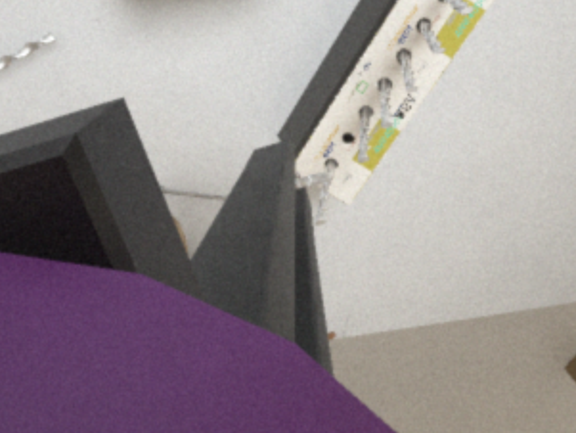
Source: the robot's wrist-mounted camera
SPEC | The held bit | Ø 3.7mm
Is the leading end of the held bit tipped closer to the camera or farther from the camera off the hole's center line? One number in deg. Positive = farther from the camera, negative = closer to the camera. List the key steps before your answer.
Leading end at (325, 176)
30 mm back along its center line: (304, 183)
If it were straight, that would be at (316, 220)
The difference has a component of 30.8 px closer to the camera
At about 3.15 px/mm, that's 30.8 / 3.15 = 9.8 mm
Its back end leans asin(9.8 / 30) = 19° that way, so its leading end points farther from the camera
Answer: 19
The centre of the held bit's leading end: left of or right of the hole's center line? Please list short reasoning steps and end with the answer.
Leading end at (325, 176), hole at (348, 139)
Gap along the axis ≈ 31.9 mm
Pushed straight in, it lands at (332, 142)
Its miss has a component of 14.5 px left
Scale that way ≈ 2.55 px/mm
Offset = 14.5 / 2.55 = 5.7 mm
Answer: Left
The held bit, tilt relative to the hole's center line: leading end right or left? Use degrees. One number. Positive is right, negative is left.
10
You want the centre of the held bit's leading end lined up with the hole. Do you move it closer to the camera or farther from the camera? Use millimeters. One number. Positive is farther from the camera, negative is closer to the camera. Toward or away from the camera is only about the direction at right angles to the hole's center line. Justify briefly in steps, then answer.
Leading end at (325, 176), hole at (348, 139)
Gap along the axis ≈ 31.9 mm
Pushed straight in, it lands at (332, 142)
Its miss has a component of 5.8 px farther from the camera
Scale that way ≈ 2.37 px/mm
Offset = 5.8 / 2.37 = 2.4 mm
Answer: -2.4
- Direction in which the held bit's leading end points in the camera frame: [0.25, 0.05, 0.97]
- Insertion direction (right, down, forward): [0.13, -0.30, 0.94]
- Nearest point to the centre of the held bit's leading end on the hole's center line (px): (343, 172)
